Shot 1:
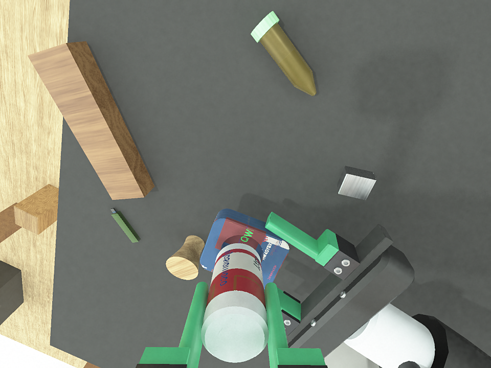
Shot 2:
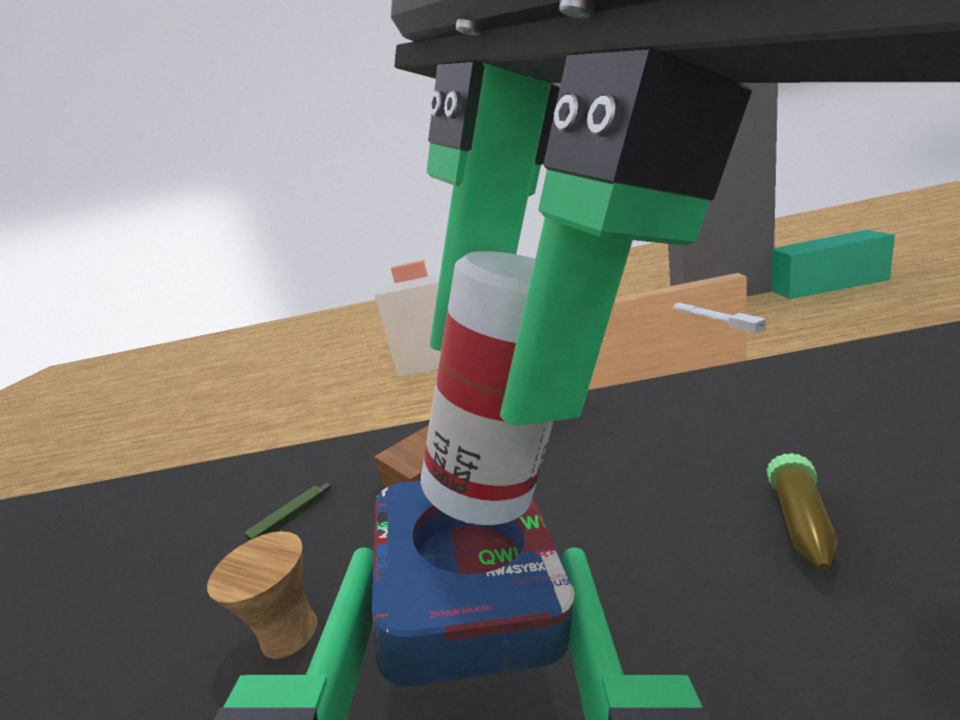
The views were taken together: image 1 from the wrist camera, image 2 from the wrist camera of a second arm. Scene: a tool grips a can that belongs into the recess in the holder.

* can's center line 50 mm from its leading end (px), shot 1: [235, 319]
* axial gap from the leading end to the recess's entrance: 12.2 mm
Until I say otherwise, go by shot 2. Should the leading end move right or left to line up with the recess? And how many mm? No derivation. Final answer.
left, 1.5 mm
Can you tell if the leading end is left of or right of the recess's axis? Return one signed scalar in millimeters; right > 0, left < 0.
1.5
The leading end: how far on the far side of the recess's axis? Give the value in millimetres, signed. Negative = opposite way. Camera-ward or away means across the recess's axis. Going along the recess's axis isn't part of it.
1.6
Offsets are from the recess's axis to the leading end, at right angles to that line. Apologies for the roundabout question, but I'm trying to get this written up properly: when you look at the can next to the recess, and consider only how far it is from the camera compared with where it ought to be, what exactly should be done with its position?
Move it closer to the camera
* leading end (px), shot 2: [475, 490]
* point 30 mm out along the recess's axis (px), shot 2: [470, 435]
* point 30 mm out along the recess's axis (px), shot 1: [235, 283]
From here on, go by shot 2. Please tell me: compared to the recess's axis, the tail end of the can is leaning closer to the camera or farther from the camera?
closer
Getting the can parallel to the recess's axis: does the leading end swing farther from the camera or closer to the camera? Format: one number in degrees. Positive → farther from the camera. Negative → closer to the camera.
-2
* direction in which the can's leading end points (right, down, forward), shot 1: [0.00, -0.25, 0.97]
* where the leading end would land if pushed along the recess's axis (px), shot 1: [240, 251]
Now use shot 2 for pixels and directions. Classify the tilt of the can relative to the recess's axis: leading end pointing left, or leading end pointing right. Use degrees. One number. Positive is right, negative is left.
-9
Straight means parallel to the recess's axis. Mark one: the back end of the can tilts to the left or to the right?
right
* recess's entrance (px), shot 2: [469, 531]
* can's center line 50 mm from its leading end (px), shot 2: [513, 315]
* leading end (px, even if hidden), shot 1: [238, 262]
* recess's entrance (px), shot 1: [241, 253]
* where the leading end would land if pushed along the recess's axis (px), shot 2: [474, 527]
